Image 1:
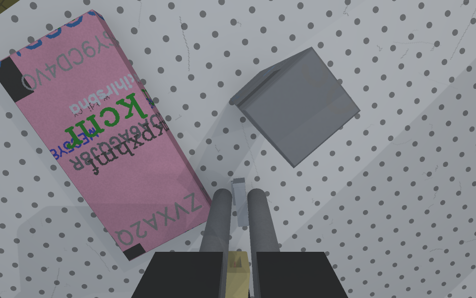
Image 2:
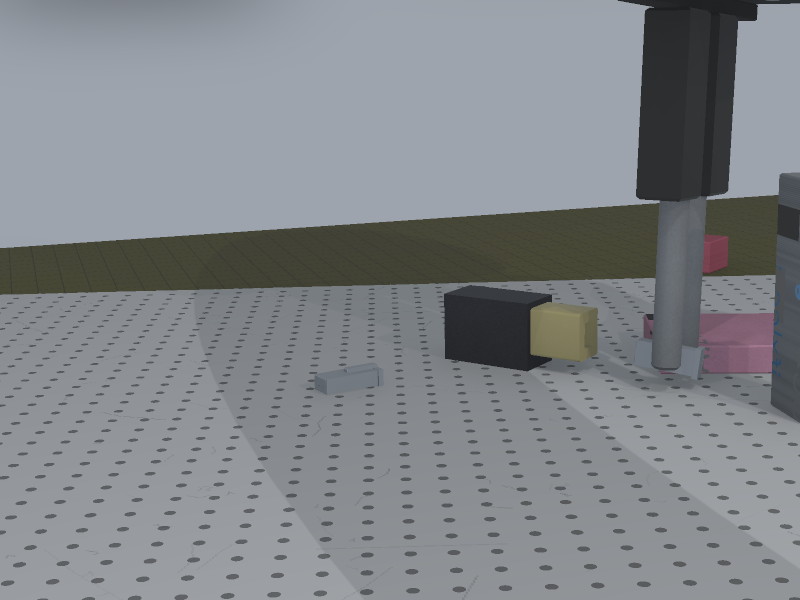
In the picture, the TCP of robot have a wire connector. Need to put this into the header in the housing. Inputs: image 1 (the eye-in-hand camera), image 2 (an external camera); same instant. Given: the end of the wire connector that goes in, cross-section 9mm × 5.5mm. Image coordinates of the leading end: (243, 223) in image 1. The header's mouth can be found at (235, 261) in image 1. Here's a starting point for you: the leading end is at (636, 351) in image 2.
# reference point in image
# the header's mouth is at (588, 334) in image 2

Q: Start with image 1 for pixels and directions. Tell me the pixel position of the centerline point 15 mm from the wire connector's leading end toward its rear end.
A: (240, 195)
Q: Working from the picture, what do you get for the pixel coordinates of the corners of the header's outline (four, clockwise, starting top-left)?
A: (229, 255), (240, 255), (241, 267), (229, 267)
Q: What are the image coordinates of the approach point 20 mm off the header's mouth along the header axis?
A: (237, 226)
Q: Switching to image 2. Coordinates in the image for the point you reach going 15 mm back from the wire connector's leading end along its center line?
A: (678, 359)
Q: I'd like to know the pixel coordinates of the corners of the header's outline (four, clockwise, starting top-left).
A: (584, 323), (592, 320), (592, 345), (584, 349)
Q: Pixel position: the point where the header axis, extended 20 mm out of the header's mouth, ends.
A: (639, 341)
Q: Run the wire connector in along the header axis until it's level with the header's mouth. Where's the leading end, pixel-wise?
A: (584, 343)
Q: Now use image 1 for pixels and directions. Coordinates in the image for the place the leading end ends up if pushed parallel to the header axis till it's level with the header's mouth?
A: (240, 258)
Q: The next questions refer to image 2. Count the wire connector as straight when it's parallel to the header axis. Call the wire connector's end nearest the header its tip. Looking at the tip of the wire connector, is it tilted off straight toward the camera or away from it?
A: Toward
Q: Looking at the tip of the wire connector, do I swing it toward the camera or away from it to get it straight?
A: Away
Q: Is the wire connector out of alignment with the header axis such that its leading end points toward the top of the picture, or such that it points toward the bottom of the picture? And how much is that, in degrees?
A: 3 deg up
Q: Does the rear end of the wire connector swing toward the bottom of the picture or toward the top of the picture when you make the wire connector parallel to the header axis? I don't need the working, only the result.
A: up
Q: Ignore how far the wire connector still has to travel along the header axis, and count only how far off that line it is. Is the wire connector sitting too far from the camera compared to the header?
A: No
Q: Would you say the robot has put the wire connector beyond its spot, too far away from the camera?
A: No
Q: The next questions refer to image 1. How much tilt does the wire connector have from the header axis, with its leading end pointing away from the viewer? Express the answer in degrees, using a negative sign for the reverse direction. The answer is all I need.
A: -5
